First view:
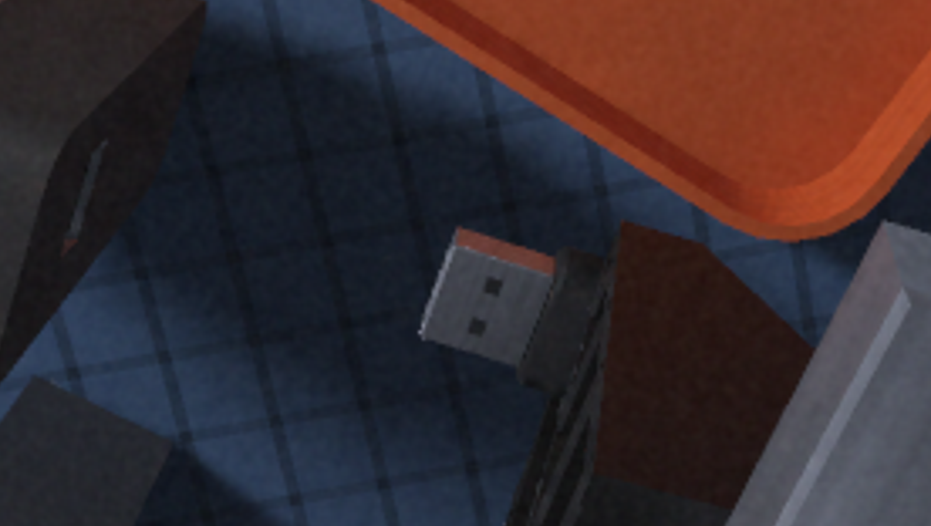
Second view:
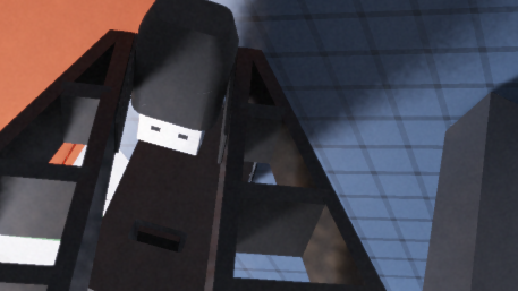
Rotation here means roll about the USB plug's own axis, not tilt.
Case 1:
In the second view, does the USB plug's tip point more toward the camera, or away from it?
Away
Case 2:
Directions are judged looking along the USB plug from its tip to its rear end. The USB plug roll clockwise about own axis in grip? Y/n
No
